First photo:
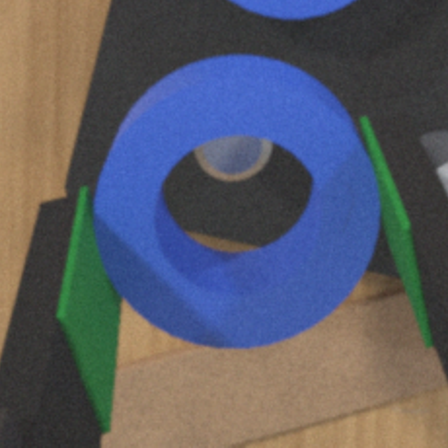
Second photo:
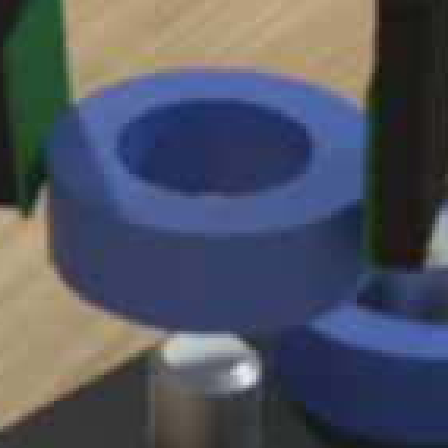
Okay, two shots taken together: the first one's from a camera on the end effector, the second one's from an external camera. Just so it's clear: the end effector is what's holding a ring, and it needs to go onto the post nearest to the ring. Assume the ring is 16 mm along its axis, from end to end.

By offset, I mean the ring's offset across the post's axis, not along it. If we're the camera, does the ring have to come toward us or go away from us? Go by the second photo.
away from us
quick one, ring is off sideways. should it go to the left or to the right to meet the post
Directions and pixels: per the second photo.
to the left
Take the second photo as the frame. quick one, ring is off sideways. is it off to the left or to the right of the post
to the right
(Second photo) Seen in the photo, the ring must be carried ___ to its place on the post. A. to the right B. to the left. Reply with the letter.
B
